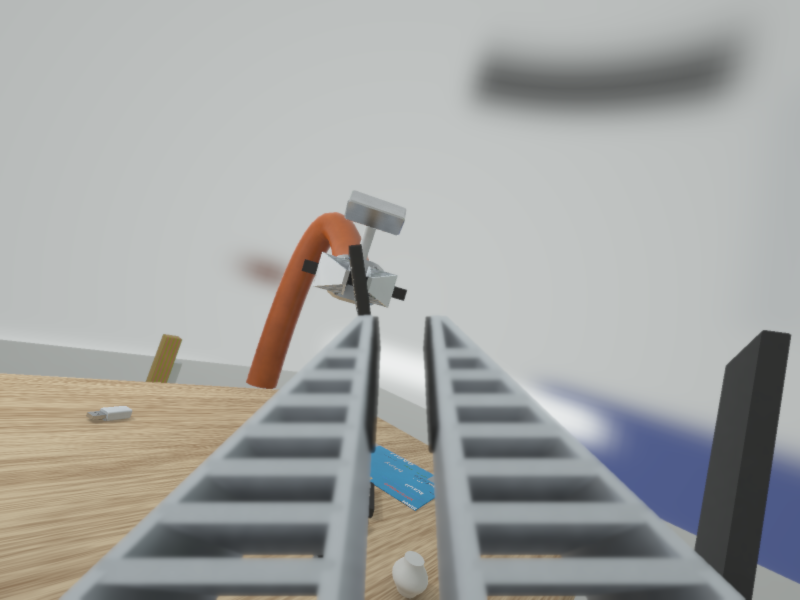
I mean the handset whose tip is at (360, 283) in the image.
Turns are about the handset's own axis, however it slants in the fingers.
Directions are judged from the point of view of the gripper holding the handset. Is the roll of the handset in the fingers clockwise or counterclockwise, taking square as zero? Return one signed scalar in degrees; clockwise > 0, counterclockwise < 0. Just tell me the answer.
24
